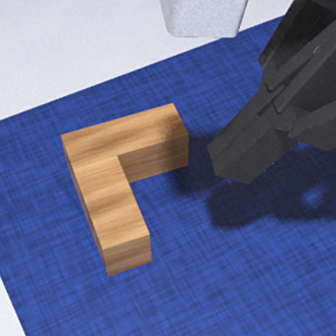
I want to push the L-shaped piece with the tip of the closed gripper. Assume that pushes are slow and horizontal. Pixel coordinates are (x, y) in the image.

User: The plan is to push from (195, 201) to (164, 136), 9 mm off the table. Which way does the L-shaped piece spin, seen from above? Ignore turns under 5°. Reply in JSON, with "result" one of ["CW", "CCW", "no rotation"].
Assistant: {"result": "CCW"}

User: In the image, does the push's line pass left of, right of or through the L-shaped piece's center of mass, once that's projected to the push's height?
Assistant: Right of it

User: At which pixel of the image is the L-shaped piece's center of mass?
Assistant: (120, 178)

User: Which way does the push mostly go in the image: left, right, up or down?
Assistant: up
